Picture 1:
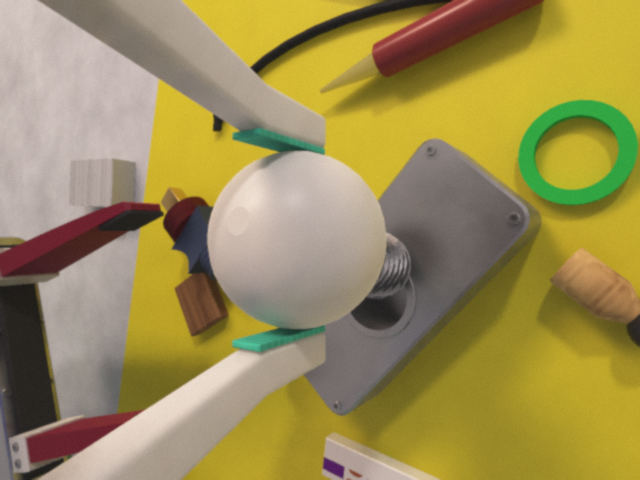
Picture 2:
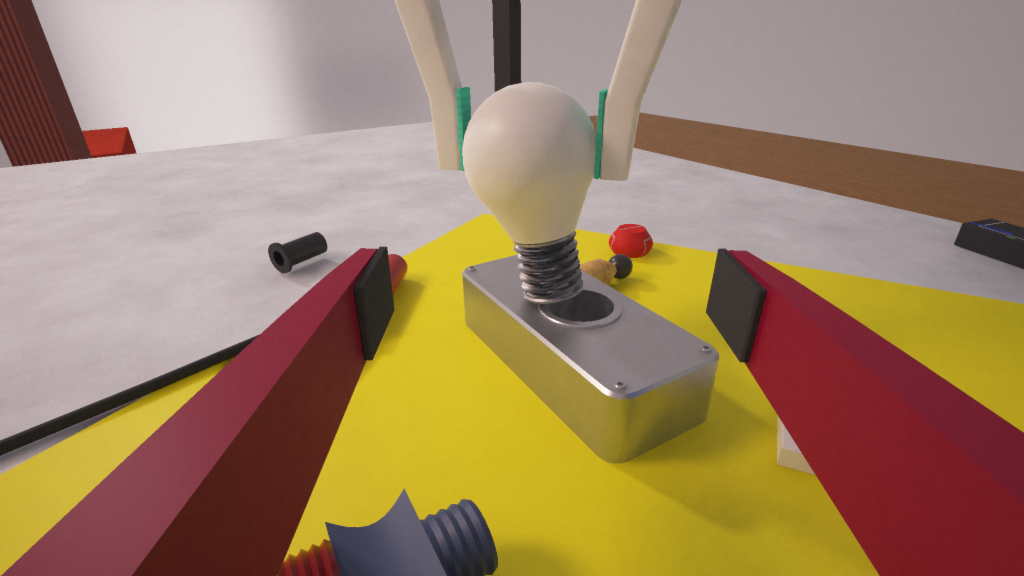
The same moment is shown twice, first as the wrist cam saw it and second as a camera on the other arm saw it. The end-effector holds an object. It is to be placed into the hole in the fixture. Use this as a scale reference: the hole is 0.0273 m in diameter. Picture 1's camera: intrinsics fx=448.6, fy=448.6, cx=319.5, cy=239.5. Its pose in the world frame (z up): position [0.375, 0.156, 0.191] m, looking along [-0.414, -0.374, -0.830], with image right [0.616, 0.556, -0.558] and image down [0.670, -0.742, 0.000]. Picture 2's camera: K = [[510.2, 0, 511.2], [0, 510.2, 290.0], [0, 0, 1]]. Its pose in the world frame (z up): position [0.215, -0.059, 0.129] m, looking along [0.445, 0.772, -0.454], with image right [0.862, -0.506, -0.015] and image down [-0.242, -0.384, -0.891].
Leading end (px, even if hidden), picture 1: [381, 266]
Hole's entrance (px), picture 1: [374, 296]
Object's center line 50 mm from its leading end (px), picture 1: [310, 244]
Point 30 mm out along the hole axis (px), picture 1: [335, 305]
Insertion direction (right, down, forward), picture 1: [0.56, 0.00, 0.83]
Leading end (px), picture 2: [553, 291]
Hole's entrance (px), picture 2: [580, 304]
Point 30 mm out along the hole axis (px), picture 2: [583, 235]
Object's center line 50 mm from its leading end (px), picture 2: [532, 172]
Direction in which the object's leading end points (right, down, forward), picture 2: [0.19, 0.90, 0.38]
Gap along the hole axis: 2 mm
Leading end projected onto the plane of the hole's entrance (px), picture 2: [553, 296]
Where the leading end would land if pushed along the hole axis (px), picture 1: [384, 266]
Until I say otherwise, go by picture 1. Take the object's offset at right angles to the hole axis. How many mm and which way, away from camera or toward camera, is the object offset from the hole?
6 mm toward the camera.
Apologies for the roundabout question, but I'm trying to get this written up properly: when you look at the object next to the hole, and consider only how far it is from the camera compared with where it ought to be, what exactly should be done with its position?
Move it farther from the camera
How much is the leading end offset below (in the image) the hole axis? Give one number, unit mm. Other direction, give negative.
-11
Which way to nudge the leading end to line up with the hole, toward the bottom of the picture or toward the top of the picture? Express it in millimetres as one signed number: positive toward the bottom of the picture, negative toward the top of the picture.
11
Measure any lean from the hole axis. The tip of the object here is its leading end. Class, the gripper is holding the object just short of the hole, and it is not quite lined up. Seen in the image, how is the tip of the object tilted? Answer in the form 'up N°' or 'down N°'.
down 10°
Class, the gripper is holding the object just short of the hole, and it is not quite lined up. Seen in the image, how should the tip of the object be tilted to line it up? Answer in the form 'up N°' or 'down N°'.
up 10°
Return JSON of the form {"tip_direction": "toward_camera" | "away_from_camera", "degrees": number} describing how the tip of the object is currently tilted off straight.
{"tip_direction": "away_from_camera", "degrees": 3}
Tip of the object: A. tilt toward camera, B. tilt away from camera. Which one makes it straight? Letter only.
A
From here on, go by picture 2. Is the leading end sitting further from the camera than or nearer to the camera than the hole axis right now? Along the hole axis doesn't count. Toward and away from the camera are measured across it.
Further
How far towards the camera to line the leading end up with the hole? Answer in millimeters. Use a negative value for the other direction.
6
